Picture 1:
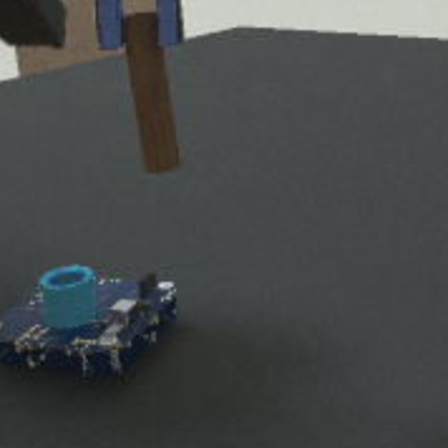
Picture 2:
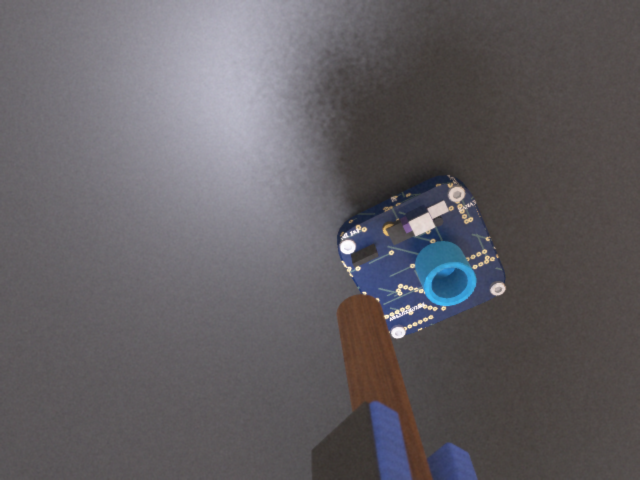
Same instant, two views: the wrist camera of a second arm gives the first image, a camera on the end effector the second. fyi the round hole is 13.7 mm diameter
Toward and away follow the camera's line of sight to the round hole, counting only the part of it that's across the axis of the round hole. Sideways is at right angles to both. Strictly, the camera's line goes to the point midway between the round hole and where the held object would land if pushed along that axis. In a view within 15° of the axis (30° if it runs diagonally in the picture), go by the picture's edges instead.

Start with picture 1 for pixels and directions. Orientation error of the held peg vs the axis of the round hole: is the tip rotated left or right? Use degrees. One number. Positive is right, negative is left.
2

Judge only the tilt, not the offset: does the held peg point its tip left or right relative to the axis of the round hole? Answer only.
right

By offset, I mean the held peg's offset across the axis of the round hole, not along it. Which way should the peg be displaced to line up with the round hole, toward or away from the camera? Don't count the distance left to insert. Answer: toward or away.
toward

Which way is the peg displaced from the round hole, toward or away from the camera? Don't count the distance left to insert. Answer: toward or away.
away

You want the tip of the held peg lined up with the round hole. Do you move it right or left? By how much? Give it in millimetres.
left, 41 mm

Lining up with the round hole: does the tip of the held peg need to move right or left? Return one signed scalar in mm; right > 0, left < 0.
-41
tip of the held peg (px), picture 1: (162, 167)
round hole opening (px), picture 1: (66, 276)
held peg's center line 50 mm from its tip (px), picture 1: (142, 36)
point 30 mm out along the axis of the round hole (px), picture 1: (54, 200)
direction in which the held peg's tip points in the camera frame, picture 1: [0.13, 0.96, 0.24]
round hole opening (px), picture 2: (450, 285)
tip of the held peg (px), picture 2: (359, 312)
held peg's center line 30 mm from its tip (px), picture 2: (377, 390)
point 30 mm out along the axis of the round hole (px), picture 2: (476, 337)
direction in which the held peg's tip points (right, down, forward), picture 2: [-0.07, -0.50, 0.86]
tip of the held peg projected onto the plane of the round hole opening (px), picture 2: (348, 253)
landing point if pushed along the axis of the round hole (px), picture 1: (172, 253)

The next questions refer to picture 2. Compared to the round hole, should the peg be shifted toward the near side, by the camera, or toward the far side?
Toward the far side, 27 mm.

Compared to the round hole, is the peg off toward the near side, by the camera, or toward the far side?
Toward the near side, 27 mm.
